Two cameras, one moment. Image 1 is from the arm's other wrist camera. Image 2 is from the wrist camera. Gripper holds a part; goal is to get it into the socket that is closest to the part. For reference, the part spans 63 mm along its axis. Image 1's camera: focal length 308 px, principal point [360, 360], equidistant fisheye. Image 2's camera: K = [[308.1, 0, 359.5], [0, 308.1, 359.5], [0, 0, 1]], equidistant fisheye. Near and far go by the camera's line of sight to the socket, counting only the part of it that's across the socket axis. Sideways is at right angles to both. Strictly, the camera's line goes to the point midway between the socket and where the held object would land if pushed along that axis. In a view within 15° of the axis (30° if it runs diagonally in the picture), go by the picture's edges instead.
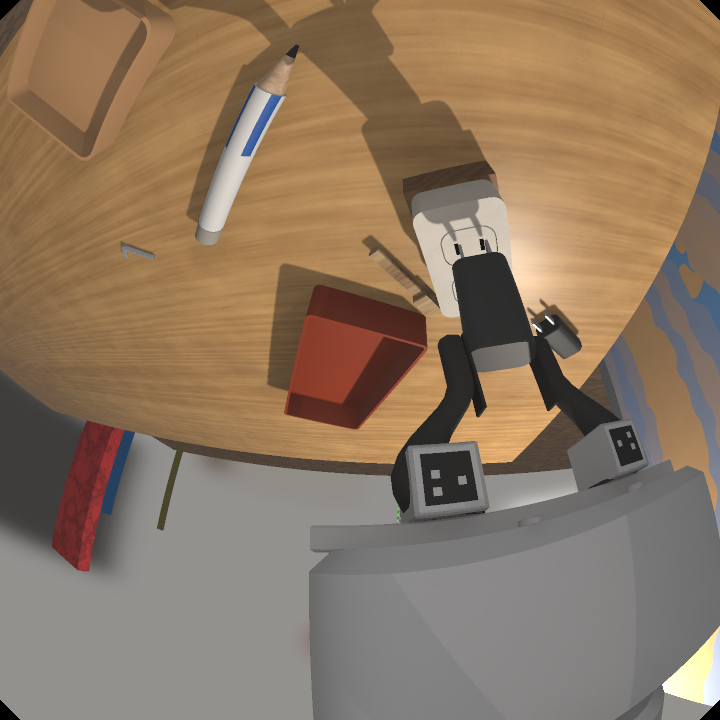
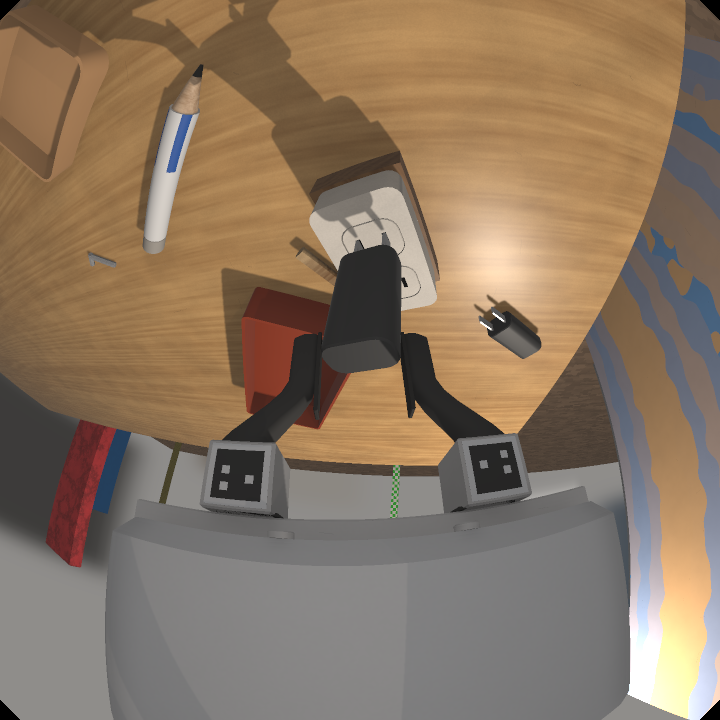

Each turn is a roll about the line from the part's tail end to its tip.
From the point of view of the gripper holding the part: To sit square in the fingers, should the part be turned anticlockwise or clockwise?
clockwise

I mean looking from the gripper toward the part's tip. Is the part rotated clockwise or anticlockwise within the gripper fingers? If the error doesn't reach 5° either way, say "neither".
anticlockwise

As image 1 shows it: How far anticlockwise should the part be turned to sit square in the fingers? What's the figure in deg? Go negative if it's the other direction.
-25
